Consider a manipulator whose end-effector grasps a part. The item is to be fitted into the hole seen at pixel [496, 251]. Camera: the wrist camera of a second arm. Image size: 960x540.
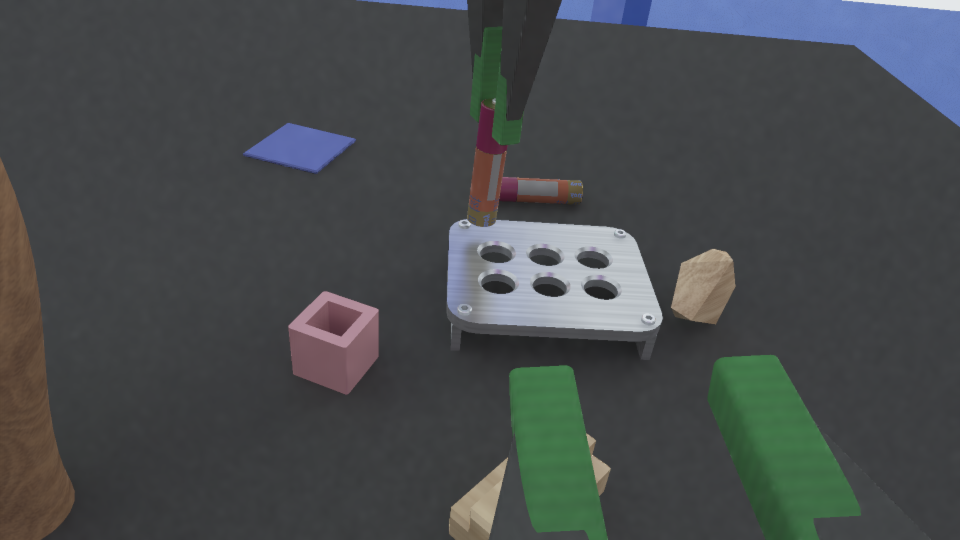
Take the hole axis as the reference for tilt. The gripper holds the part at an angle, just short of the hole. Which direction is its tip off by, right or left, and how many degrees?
Left, 2 degrees
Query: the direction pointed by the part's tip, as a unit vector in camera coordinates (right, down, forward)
[-0.12, 0.81, 0.57]
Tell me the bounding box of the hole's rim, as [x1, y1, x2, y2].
[480, 242, 512, 261]
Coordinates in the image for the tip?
(481, 220)
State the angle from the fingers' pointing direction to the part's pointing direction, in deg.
2°
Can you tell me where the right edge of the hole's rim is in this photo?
(512, 253)
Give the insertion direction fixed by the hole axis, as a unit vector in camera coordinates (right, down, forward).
[-0.08, 0.81, 0.59]
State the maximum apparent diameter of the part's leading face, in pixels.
28 px
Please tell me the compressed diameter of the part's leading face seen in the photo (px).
14 px
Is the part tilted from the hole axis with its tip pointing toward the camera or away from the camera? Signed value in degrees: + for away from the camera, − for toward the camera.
-1
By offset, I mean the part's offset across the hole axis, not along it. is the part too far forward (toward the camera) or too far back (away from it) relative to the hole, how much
too far back, 10.0 mm
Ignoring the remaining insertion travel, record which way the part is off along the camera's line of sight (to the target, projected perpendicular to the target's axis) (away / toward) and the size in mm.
Away, 10.0 mm
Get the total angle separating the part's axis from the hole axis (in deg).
2°
